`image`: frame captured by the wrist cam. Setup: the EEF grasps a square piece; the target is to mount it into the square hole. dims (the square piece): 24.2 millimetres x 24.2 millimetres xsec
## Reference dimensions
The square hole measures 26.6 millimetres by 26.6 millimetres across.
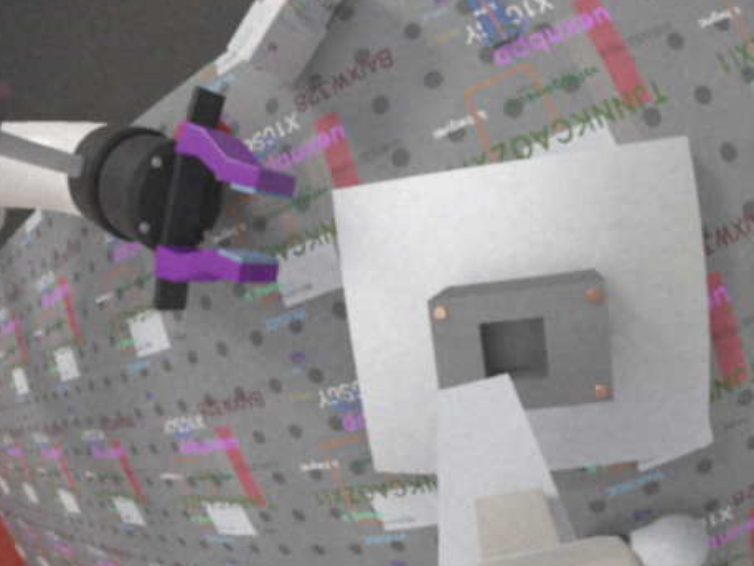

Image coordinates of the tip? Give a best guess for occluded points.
(479,411)
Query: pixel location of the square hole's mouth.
(514,351)
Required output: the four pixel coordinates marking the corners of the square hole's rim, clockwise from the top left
(478,323), (543,316), (549,377), (485,383)
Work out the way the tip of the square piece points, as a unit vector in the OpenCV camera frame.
[0.00, 0.00, 1.00]
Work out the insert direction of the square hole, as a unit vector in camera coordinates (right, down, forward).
[0.24, 0.05, 0.97]
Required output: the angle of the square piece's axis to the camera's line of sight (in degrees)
28
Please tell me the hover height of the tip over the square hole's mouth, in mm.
38.6
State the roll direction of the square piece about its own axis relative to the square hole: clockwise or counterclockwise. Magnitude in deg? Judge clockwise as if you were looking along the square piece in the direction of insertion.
6° counterclockwise
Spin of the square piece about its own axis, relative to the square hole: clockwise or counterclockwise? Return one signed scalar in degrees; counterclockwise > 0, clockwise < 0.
6
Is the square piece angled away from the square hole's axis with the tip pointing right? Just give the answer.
No
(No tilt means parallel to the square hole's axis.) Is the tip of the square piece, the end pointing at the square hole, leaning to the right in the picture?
No
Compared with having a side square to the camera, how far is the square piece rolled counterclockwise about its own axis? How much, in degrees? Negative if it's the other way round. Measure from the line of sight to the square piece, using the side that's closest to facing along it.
2
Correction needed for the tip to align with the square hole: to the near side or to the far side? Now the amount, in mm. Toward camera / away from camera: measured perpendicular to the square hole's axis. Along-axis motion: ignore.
12.5 mm to the near side
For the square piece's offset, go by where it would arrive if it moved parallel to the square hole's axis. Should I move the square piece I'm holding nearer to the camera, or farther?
I should move it nearer.
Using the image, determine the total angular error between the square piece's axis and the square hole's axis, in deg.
14
